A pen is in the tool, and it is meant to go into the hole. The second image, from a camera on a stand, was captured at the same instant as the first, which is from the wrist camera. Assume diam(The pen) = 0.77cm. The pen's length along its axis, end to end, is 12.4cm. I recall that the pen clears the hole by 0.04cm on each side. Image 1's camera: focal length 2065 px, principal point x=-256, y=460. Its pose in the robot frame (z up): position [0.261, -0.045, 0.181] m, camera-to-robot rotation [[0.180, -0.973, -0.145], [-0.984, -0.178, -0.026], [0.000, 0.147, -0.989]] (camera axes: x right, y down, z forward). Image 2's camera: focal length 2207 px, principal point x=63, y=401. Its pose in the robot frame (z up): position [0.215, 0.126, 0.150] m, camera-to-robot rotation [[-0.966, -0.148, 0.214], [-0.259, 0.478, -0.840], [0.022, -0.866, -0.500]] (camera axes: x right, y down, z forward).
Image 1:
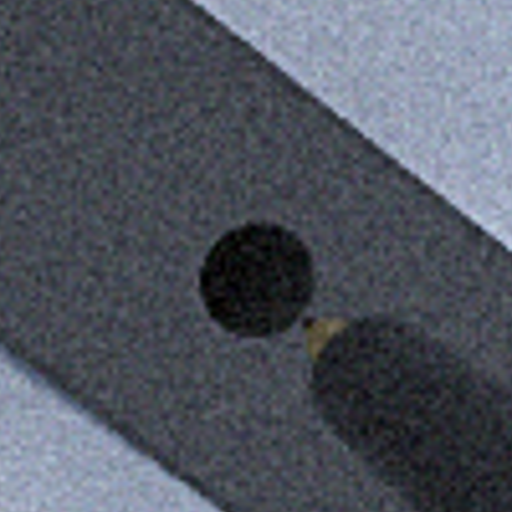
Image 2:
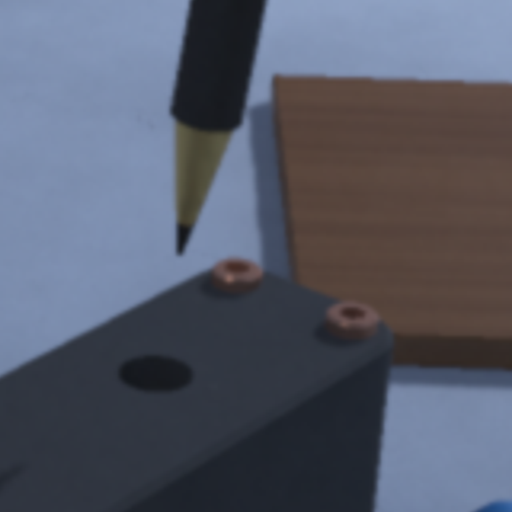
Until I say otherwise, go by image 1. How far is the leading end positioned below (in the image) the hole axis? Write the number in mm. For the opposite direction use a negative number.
2

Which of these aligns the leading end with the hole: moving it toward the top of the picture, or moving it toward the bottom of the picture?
up

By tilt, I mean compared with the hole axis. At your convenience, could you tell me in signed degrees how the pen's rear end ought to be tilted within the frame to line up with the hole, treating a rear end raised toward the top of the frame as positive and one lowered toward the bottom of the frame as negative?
+7°
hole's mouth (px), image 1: x=257, y=280
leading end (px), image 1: x=307, y=324
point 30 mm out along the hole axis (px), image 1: x=383, y=311
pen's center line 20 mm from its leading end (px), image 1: x=394, y=396
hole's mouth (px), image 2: x=155, y=373
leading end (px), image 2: x=179, y=253
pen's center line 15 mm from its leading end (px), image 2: x=203, y=127
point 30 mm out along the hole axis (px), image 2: x=167, y=123
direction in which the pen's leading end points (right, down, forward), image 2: [-0.14, 0.84, 0.52]
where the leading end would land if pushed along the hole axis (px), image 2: x=172, y=376
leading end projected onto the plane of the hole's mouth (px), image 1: x=252, y=307

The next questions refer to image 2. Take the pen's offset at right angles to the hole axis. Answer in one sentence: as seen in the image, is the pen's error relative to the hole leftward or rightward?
Its error is rightward.

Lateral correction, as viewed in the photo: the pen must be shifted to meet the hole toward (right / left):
Left
